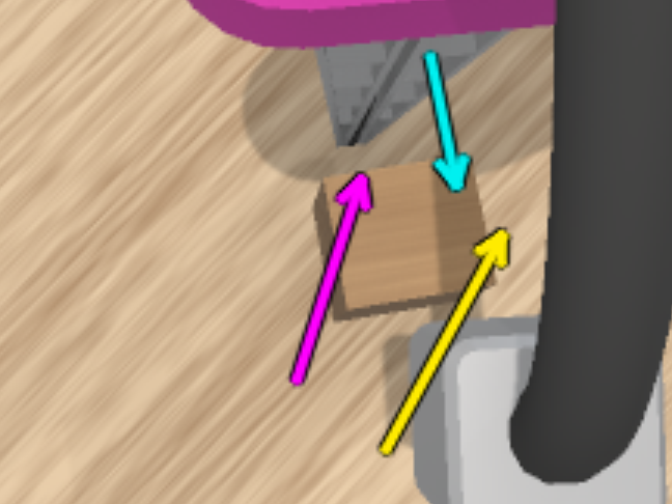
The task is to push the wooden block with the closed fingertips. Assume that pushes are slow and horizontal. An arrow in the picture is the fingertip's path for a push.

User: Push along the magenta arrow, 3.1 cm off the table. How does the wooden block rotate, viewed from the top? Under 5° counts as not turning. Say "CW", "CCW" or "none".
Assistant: CW
